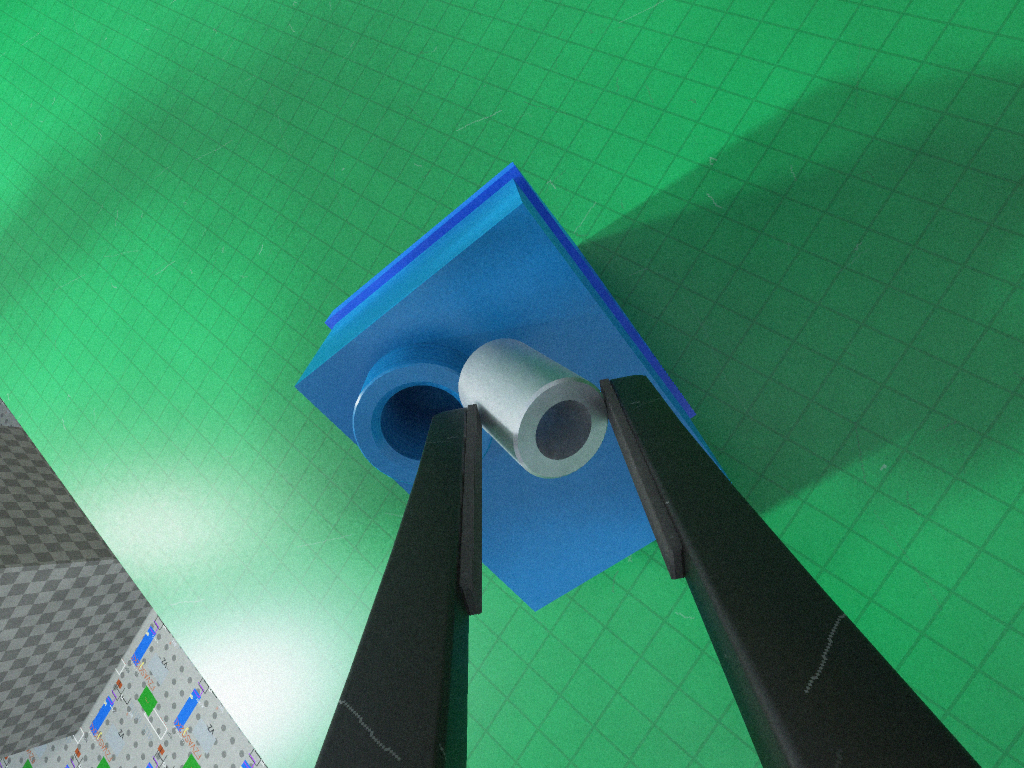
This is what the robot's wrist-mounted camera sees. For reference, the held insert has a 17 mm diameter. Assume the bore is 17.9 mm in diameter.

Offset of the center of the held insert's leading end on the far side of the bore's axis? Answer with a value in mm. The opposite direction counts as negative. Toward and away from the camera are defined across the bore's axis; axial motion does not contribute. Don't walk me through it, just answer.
-14.0
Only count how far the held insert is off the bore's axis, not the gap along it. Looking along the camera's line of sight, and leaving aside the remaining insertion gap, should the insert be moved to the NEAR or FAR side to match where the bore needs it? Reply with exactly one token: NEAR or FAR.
FAR
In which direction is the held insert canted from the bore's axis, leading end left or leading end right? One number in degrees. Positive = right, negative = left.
-22
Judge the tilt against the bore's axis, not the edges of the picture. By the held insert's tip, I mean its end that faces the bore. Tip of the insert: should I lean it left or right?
Right.
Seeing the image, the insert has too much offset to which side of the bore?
The right
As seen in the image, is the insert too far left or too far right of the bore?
Too far right
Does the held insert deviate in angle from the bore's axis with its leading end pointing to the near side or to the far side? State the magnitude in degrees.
7° to the far side
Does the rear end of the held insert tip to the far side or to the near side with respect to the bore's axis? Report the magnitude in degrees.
7° to the near side
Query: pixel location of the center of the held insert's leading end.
(500, 382)
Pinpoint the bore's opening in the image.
(423, 428)
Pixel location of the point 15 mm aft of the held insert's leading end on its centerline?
(537, 410)
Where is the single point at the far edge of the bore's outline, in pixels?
(421, 465)
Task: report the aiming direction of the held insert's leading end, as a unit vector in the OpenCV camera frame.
[-0.43, -0.32, 0.85]
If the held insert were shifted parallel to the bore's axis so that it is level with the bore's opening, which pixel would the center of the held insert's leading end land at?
(500, 371)
